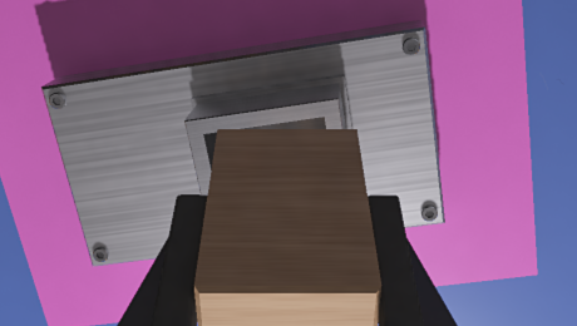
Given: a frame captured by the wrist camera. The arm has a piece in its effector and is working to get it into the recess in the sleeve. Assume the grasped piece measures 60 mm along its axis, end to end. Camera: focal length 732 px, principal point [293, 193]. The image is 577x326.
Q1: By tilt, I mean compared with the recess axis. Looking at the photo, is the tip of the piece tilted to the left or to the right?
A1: To the left.

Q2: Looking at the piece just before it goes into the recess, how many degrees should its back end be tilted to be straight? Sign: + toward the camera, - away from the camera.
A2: +13.0°

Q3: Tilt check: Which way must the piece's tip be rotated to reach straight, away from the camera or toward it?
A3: The tip must be rotated 13.0° away from the camera.

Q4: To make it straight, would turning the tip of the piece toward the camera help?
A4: No

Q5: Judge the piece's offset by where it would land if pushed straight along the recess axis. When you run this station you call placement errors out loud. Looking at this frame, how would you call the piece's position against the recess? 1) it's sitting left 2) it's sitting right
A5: 2

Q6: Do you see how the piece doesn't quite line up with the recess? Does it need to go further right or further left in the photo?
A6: It needs to go further left.

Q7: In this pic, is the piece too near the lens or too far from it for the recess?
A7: Too near

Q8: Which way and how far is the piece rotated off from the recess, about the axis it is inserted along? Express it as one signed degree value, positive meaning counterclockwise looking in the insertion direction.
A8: -10.2°

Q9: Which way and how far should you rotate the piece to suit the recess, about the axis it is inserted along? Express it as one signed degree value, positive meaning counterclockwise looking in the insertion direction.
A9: +10.2°
